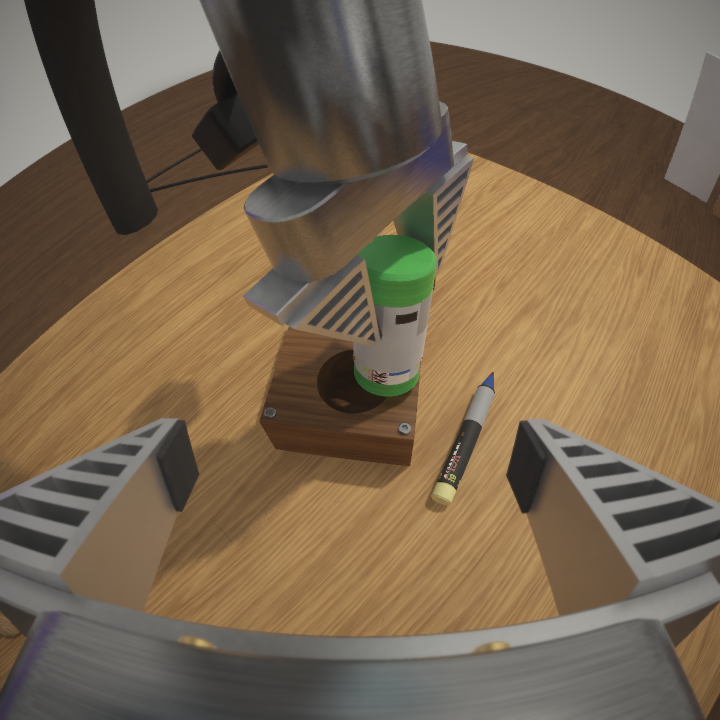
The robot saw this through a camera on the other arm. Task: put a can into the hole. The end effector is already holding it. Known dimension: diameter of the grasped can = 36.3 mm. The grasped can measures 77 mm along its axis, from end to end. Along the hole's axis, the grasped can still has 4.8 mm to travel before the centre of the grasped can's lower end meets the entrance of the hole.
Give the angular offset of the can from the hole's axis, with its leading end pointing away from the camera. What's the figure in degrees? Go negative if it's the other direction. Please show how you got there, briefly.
Leading end at (386, 373)
50 mm back along its center line: (391, 302)
If it were straight, that would be at (386, 312)
The difference has a component of 10.7 px farther from the camera
At about 1.59 px/mm, that's 10.7 / 1.59 = 6.7 mm
Its back end leans asin(6.7 / 50) = 8° that way, so its leading end points closer to the camera
So: -8
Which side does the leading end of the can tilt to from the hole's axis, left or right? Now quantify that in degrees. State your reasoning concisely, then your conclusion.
Leading end at (386, 373)
50 mm back along its center line: (391, 302)
If it were straight, that would be at (386, 312)
The difference has a component of 6.9 px right
At about 2.16 px/mm, that's 6.9 / 2.16 = 3.2 mm
Its back end leans asin(3.2 / 50) = 4° that way, so its leading end points left
So: 4° left
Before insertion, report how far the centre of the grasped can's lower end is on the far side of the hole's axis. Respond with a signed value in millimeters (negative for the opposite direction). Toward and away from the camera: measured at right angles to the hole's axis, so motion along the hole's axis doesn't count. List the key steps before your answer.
Leading end at (386, 373), hole at (354, 379)
Gap along the axis ≈ 4.8 mm
Pushed straight in, it lands at (386, 377)
Its miss has a component of 0.0 px farther from the camera
Scale that way ≈ 1.49 px/mm
Offset = 0.0 / 1.49 = 0.0 mm
So: 0.0
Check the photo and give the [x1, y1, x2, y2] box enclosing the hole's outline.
[316, 349, 392, 413]
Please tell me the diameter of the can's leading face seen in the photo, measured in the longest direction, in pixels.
58
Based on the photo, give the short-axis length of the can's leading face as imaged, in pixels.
43
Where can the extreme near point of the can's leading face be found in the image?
(389, 395)
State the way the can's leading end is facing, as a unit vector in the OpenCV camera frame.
[0.00, 0.68, 0.73]
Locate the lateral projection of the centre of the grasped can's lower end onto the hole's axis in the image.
(353, 375)
